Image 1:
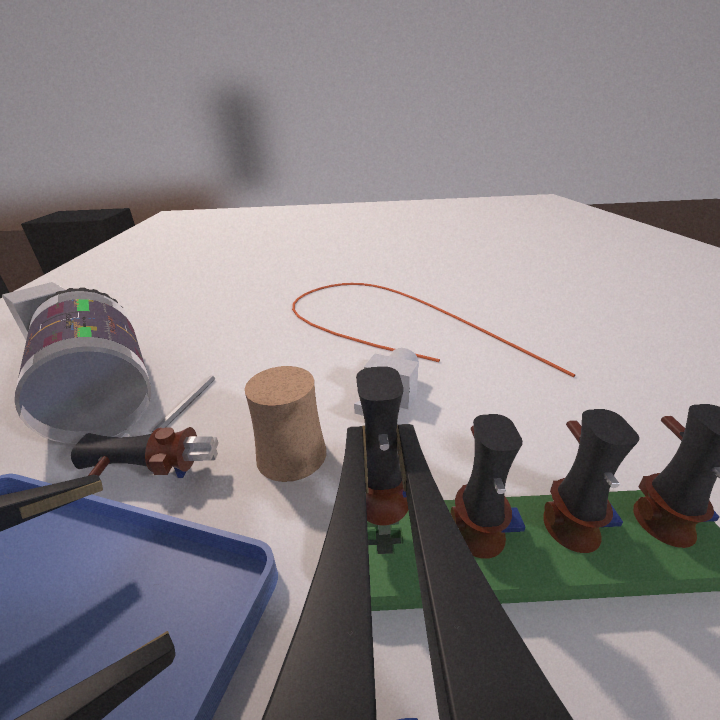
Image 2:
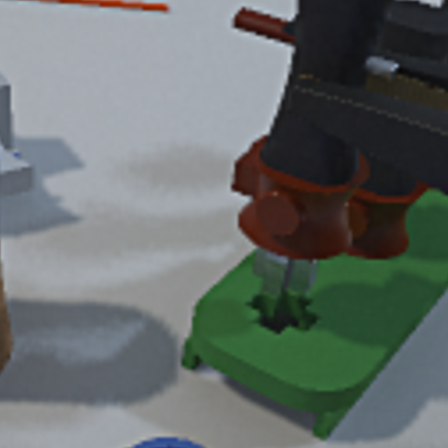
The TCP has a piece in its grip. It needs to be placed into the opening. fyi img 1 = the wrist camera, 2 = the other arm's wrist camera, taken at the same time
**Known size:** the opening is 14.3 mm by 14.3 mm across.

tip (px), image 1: (382, 521)
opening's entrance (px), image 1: (383, 536)
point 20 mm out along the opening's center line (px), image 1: (383, 503)
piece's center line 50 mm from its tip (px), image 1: (380, 425)
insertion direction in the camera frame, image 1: [0.03, 0.86, 0.52]
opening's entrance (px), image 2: (282, 310)
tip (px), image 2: (282, 279)
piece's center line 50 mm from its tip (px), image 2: (331, 59)
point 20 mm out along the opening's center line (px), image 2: (299, 235)
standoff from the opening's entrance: 8 mm
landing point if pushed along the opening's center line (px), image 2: (276, 308)
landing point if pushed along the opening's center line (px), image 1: (382, 533)
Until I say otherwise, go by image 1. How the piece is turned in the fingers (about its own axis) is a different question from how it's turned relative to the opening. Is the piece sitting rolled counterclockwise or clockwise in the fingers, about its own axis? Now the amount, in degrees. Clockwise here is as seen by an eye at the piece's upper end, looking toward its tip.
counterclockwise, 3 degrees
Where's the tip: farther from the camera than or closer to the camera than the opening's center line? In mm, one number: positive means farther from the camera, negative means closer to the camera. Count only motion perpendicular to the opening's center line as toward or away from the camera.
1
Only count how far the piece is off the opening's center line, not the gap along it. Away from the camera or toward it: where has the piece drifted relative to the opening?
Away from it
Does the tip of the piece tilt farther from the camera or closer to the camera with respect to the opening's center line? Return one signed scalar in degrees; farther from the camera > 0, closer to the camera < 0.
0
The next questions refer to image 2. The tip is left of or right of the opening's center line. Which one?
left
